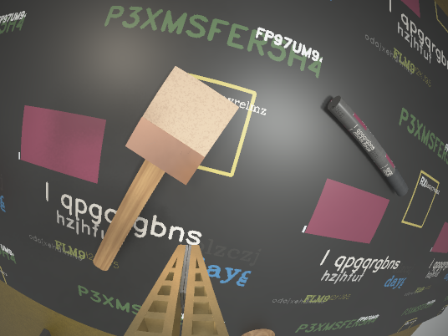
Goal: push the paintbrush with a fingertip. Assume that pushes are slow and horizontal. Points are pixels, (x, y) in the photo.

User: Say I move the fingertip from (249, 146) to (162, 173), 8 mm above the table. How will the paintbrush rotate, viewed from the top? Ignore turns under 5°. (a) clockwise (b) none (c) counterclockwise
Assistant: b
